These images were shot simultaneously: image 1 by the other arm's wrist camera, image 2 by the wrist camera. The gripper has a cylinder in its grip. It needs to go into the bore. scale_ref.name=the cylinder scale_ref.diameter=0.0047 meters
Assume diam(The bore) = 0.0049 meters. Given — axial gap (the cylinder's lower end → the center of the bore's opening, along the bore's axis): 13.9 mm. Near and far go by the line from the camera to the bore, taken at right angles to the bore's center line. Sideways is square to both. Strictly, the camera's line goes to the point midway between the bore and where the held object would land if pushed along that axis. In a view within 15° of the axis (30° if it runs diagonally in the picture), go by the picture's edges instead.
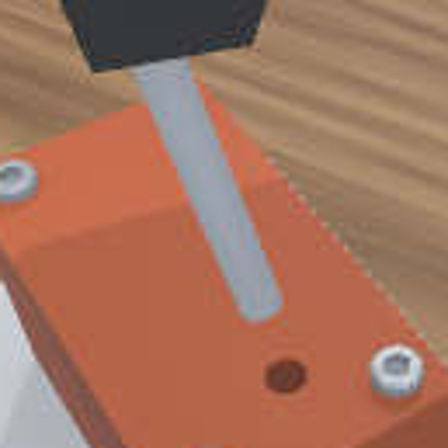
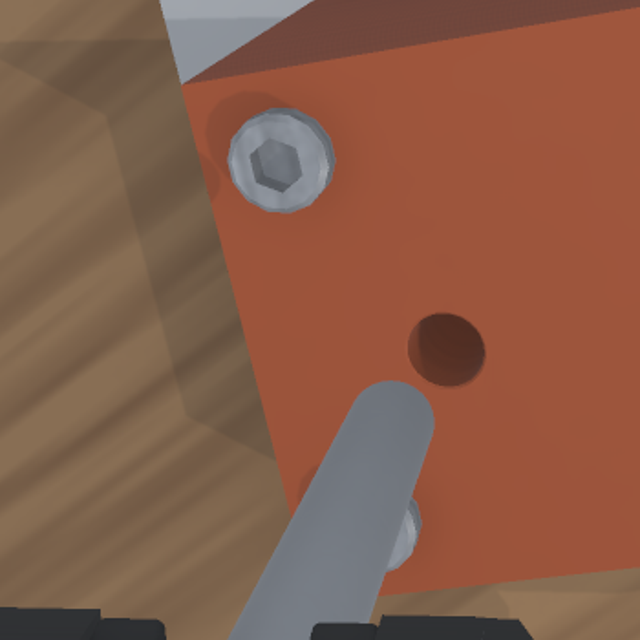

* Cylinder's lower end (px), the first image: (261, 304)
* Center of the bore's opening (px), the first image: (285, 375)
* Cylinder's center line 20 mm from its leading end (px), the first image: (201, 165)
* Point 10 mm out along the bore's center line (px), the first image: (278, 323)
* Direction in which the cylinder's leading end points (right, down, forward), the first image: [0.18, 0.66, 0.73]
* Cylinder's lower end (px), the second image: (391, 422)
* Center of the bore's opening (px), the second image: (445, 351)
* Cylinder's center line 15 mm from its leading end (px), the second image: (351, 515)
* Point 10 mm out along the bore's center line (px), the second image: (407, 417)
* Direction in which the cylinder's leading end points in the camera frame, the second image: [0.01, -0.10, 0.99]
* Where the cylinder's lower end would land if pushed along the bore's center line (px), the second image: (446, 328)
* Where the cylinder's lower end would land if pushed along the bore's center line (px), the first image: (273, 379)

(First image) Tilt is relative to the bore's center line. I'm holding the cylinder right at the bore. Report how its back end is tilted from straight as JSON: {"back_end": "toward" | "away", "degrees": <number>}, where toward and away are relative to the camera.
{"back_end": "away", "degrees": 5.3}

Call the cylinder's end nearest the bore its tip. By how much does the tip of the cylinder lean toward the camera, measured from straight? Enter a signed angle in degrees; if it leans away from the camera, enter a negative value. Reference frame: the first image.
5.3°

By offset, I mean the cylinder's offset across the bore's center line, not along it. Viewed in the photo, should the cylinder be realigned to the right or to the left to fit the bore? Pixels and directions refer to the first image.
Right

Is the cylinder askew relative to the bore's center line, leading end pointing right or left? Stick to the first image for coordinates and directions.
Right

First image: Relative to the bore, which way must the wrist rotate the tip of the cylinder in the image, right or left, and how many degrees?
Left, 9.8 degrees

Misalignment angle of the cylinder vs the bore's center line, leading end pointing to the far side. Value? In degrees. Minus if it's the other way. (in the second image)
10.9

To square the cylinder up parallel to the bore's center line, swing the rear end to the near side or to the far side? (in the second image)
Far side

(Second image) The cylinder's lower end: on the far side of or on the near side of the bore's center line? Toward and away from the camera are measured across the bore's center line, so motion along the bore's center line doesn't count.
Near side

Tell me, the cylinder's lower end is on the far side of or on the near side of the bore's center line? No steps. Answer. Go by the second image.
Near side
